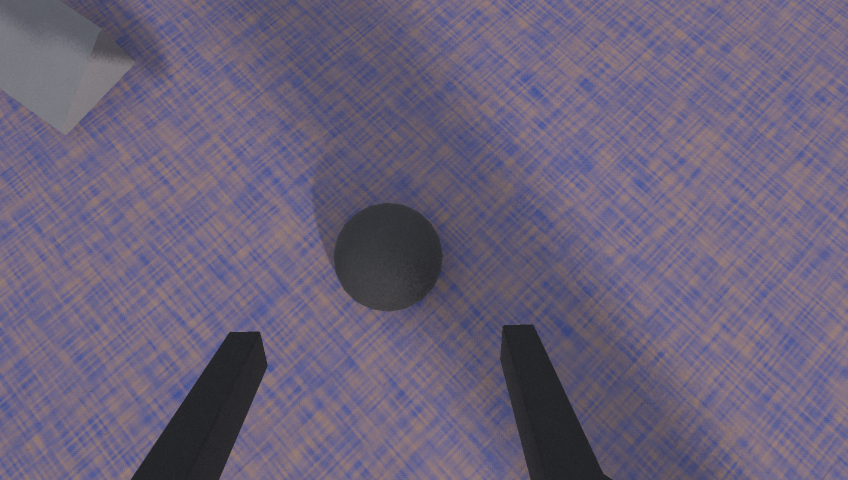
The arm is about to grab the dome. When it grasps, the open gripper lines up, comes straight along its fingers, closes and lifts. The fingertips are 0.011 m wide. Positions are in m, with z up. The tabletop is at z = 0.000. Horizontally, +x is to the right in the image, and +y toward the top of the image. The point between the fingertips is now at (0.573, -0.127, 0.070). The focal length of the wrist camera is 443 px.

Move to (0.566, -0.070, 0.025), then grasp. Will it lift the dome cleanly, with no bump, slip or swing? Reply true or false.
false

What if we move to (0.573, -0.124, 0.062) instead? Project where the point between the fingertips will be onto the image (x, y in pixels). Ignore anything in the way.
(385, 337)

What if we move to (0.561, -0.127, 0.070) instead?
(333, 346)

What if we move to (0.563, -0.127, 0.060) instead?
(347, 346)

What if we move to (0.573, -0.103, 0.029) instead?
(394, 279)
